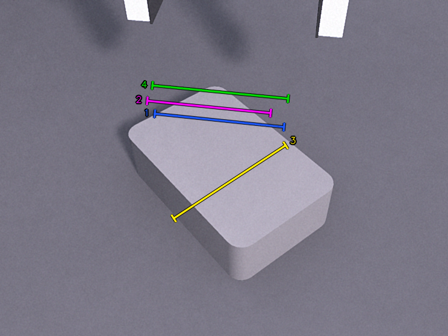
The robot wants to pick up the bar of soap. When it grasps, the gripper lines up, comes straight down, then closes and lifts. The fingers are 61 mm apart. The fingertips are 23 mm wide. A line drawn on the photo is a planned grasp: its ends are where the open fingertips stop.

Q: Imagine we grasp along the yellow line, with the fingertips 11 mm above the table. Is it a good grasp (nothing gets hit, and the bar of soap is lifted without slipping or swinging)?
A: Yes
